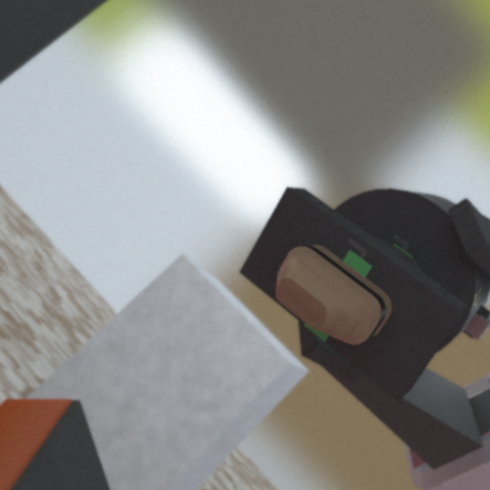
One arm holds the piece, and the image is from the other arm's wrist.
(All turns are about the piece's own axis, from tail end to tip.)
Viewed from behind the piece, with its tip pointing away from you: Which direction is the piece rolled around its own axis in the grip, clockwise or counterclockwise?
clockwise
